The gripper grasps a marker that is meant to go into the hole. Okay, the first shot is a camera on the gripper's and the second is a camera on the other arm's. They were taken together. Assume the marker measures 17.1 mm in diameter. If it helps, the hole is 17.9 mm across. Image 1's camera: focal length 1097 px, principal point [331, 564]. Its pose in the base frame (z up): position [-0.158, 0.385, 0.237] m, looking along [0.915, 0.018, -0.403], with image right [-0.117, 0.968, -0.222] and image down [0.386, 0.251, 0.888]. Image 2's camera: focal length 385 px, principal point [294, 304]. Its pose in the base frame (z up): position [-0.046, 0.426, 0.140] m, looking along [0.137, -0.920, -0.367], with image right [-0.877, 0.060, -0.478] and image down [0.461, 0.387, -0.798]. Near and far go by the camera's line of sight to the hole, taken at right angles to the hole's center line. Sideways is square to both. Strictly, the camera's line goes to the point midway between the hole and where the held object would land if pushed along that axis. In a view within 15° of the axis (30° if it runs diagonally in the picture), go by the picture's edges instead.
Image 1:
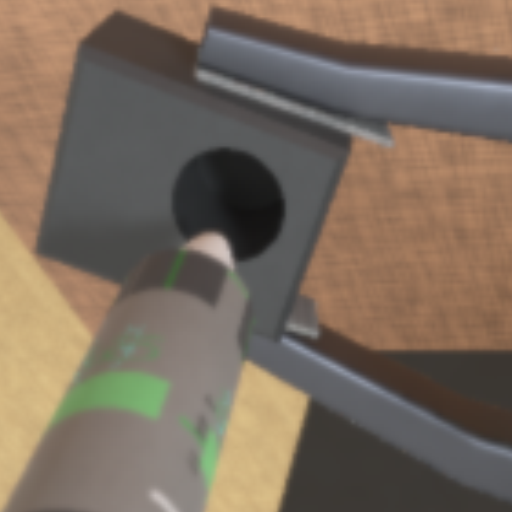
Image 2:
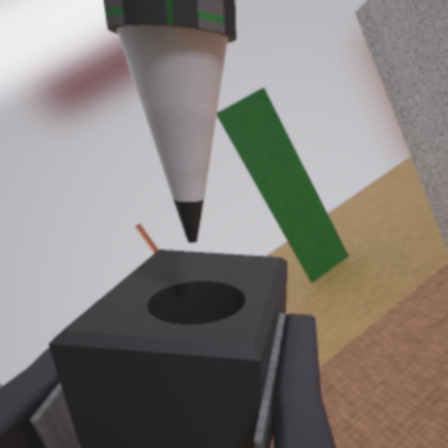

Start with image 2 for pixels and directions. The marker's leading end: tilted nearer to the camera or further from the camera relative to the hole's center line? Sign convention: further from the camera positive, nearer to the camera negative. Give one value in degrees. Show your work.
Leading end at [192, 241]
30 mm back along its center line: [174, 32]
If it were straight, that would be at [174, 32]
The difference has a component of 0.0 px further from the camera
At about 1.08 px/mm, that's 0.0 / 1.08 = 0.0 mm
Its tail end leans asin(0.0 / 30) = 0° that way
So: 0
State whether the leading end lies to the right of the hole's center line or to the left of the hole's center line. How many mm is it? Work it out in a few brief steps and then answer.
Leading end at [192, 241], hole at [197, 300]
Gap along the axis ≈ 11.5 mm
Pushed straight in, it lands at [197, 300]
Its miss has a component of 0.0 px to the left
Scale that way ≈ 5.48 px/mm
Offset = 0.0 / 5.48 = 0.0 mm
So: 0.0 mm
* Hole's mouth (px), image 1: [228, 207]
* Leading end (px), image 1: [218, 232]
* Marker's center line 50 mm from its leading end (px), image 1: [157, 389]
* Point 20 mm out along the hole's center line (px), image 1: [210, 253]
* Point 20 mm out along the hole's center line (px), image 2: [188, 191]
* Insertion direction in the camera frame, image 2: [-0.04, 0.89, 0.46]
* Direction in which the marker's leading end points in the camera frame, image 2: [-0.04, 0.89, 0.46]
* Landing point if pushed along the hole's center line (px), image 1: [228, 207]
